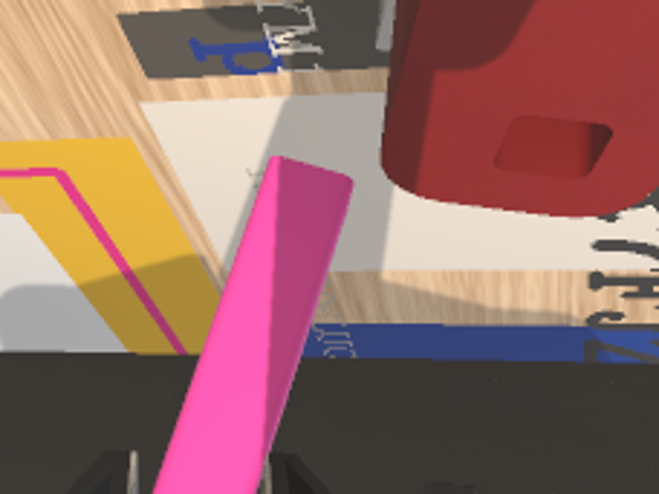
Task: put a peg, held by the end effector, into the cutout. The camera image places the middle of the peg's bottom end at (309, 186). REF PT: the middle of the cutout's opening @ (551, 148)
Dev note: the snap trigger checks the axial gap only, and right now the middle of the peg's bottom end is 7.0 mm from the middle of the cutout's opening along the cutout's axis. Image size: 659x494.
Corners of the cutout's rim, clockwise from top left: (514, 112), (618, 126), (585, 181), (489, 169)
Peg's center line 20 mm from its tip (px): (267, 310)
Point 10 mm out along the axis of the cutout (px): (548, 211)
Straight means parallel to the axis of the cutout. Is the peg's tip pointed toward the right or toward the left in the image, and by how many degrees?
Toward the right, 11°
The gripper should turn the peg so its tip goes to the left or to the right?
So the tip goes to the left.
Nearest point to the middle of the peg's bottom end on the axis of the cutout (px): (549, 192)
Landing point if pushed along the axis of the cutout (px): (314, 144)
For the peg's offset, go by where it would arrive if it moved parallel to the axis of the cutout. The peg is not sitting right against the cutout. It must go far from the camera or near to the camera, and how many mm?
Near to the camera, by 1.8 mm.
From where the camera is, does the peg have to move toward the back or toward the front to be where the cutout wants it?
front
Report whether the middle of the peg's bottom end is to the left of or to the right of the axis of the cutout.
Left
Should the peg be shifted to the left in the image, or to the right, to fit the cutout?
It should be shifted to the right.
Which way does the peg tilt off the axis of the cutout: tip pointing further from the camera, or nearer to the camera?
Nearer
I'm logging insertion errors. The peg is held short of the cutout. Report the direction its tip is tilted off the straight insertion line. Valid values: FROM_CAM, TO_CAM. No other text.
TO_CAM
